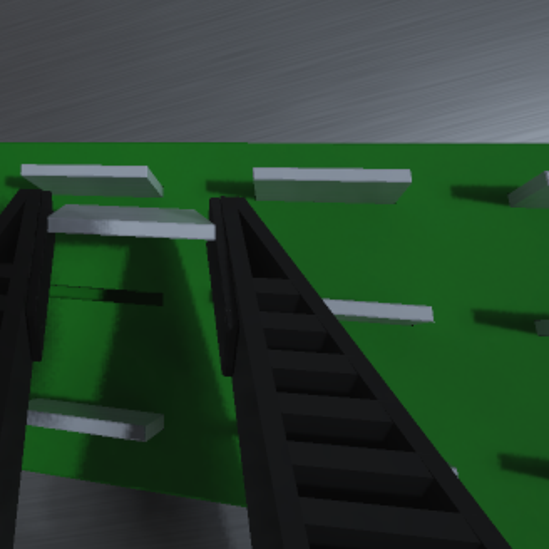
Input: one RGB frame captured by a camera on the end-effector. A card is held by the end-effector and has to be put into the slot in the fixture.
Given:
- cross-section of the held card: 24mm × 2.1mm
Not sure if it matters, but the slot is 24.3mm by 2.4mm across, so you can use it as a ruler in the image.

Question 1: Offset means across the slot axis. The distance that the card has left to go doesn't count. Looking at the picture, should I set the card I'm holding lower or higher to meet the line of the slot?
lower
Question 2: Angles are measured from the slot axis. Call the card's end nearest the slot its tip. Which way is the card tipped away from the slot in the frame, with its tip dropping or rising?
rising
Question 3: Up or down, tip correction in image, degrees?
Down 13°
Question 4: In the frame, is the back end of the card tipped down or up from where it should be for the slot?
down
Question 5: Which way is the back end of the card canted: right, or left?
It's canted right.
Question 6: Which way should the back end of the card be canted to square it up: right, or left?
It should be canted left.
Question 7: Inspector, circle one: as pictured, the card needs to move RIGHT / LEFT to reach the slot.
Left
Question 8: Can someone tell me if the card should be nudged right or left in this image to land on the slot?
It should be nudged left.
